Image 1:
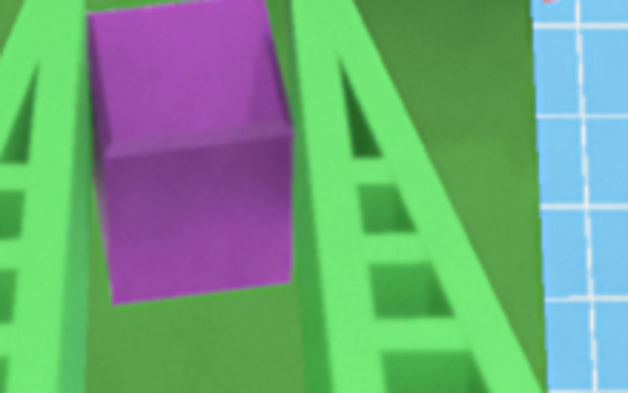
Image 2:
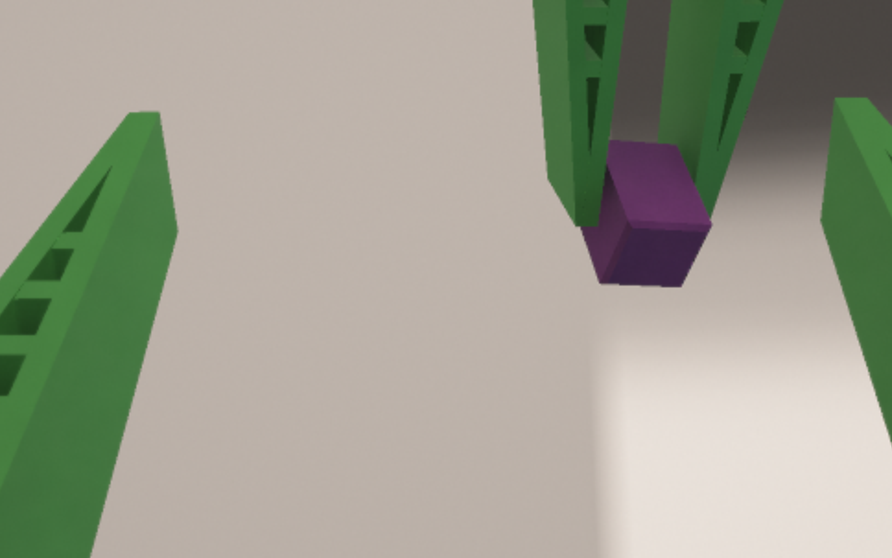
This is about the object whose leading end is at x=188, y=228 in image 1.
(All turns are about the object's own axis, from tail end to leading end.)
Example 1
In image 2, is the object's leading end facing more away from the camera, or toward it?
Toward

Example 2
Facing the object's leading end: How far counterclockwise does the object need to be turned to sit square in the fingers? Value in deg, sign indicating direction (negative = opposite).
8

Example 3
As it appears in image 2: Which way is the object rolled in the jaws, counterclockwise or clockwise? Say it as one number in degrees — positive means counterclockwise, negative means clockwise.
-8

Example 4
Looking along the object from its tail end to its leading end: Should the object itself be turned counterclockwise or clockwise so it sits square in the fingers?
Clockwise

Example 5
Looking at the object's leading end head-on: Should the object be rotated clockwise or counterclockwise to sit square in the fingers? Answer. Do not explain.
Counterclockwise
